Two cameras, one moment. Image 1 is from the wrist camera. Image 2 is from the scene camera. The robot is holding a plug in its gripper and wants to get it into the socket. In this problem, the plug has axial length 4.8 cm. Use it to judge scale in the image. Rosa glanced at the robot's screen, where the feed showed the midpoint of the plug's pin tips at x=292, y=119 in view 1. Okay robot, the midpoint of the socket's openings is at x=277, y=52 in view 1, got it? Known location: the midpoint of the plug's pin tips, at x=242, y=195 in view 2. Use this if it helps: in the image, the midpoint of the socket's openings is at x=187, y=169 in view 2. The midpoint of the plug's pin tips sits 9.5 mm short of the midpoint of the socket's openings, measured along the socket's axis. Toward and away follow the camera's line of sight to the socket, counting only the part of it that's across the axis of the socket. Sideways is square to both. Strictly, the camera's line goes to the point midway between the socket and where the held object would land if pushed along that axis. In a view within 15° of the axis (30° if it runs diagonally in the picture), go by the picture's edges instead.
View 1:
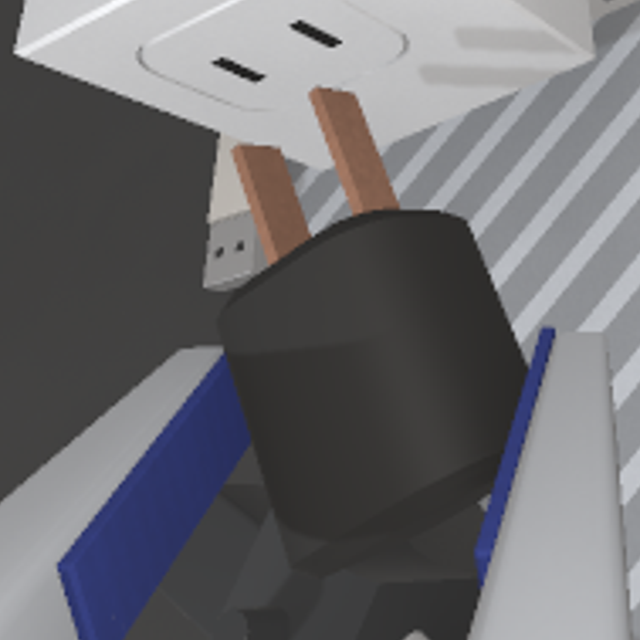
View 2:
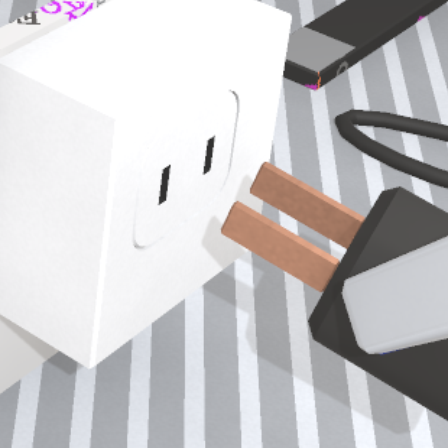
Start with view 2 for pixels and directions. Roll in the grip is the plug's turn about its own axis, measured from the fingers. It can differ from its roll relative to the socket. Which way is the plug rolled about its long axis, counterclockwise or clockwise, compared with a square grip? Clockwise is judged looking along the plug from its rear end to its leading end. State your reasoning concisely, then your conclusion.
Across its leading end, its midline runs from x=235, y=209 to x=248, y=181
Square in the fingers, that would run from x=233, y=212 to x=250, y=179
So it's rolled about 22° counterclockwise
Answer: counterclockwise
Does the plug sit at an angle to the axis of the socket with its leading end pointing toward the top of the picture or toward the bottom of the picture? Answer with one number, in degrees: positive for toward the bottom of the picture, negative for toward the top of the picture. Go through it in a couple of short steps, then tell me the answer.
Leading end at x=242, y=195
20 mm back along its center line: x=356, y=261
If it were straight, that would be at x=353, y=250
The difference has a component of 9.1 px toward the bottom of the picture
At about 6.43 px/mm, that's 9.1 / 6.43 = 1.4 mm
Its rear end leans asin(1.4 / 20) = 4° that way, so its leading end points toward the top of the picture
Answer: -4
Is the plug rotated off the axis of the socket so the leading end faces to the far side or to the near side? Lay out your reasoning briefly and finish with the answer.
If it were straight, the plug would be seen about 67° from end-on
It's seen about 85° from end-on
Its rear end leans 85 - 67 = 18° to the far side, so its leading end points to the near side
Answer: near side
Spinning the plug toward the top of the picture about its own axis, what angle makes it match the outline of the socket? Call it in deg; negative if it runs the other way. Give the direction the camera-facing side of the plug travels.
1
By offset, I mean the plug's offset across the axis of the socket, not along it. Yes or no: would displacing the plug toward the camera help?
Yes
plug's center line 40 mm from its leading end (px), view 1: x=410, y=443
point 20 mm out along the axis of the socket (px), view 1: x=267, y=204
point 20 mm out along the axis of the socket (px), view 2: x=293, y=222
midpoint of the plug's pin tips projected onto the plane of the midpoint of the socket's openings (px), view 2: x=193, y=171
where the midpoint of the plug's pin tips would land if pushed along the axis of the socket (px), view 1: x=296, y=50
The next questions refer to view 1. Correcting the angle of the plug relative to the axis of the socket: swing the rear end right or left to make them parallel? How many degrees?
left, 19°
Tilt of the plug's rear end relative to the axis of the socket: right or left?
right
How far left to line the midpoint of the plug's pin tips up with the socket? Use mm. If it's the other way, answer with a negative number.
2.2
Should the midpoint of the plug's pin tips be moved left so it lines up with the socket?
yes
